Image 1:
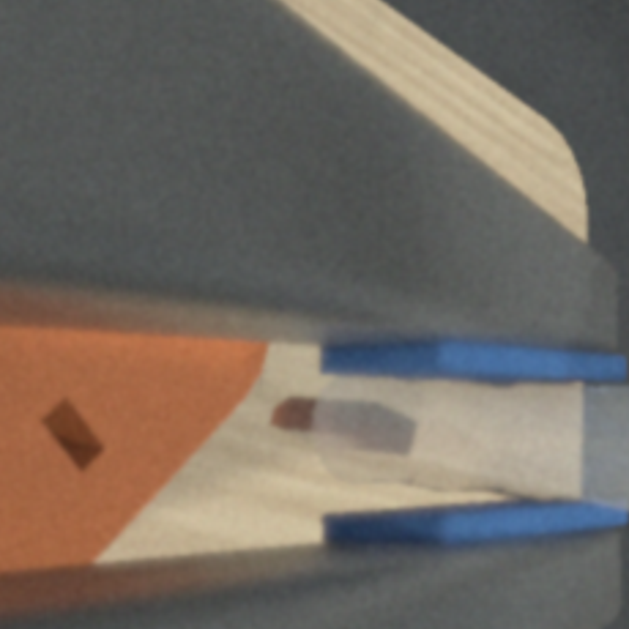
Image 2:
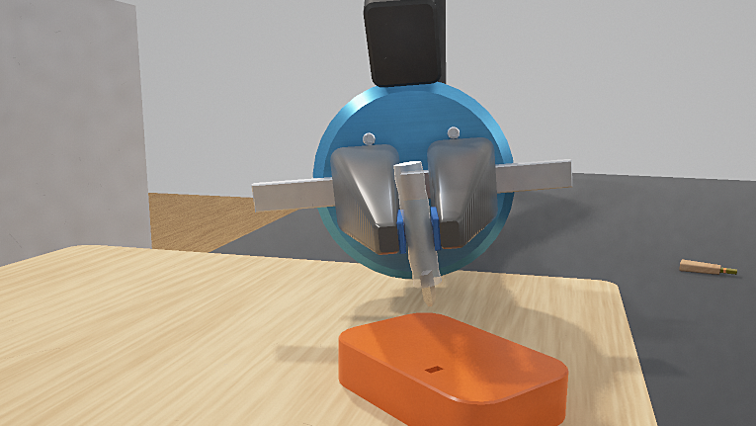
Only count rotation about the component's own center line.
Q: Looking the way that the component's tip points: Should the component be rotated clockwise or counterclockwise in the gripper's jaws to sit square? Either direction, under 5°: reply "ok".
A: Counterclockwise
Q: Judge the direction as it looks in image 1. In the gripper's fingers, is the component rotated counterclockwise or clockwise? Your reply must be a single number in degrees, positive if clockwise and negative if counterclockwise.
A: 17.0
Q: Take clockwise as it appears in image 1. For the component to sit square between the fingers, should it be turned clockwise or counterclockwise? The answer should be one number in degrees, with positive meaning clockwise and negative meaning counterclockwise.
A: -17.0
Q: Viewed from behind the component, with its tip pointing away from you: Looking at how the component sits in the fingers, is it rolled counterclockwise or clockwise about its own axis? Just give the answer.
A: Clockwise
